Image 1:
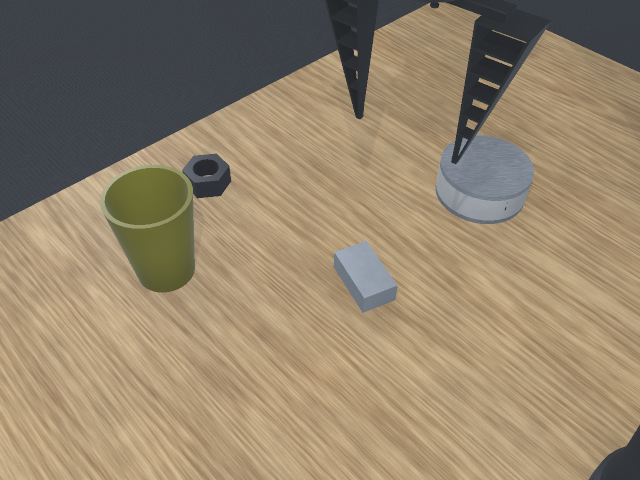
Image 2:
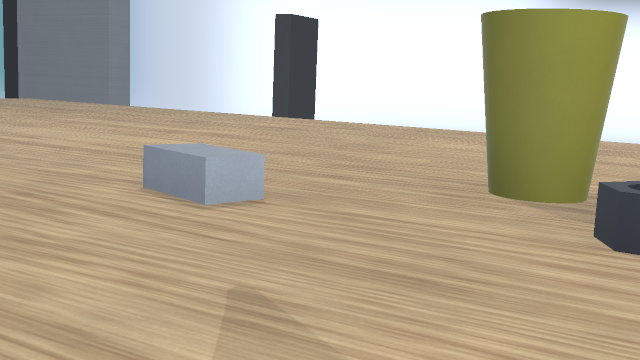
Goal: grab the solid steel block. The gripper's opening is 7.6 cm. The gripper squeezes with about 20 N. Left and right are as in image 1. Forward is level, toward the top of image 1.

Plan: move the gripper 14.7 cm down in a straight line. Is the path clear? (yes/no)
no
